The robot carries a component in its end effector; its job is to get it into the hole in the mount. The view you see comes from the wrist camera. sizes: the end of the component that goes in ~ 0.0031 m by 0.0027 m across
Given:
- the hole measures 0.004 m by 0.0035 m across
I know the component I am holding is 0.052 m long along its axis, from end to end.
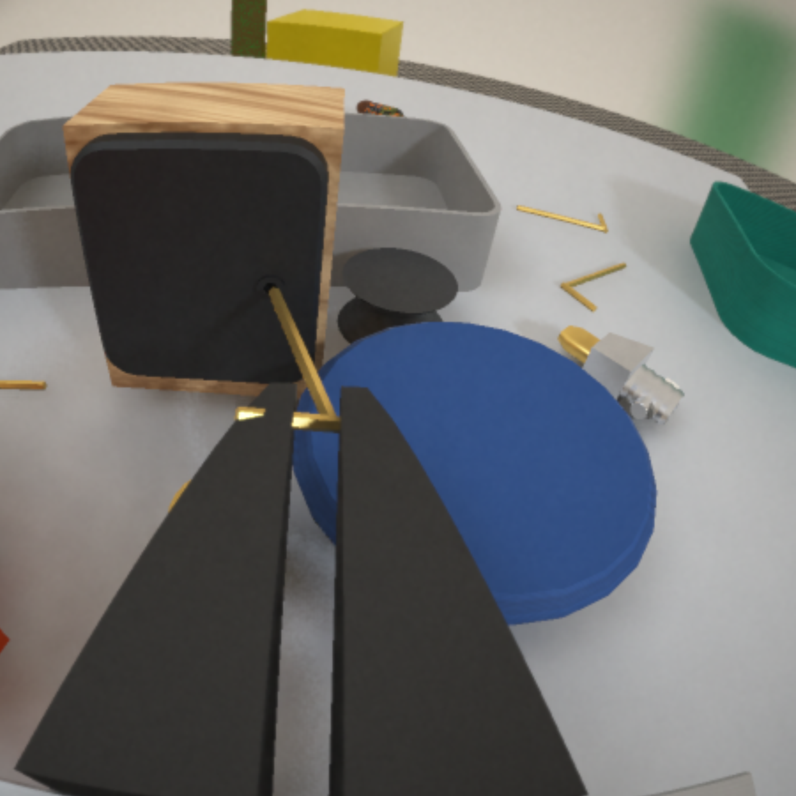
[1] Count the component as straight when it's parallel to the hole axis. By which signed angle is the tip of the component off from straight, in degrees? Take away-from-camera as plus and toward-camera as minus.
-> +9°

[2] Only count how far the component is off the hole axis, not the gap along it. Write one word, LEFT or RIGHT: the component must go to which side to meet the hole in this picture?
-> LEFT

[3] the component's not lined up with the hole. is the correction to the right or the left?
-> to the left

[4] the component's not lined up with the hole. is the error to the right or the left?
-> to the right

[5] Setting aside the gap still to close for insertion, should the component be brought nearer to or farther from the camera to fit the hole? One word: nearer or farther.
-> farther

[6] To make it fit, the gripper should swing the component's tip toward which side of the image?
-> Right

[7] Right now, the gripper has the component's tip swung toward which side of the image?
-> Left
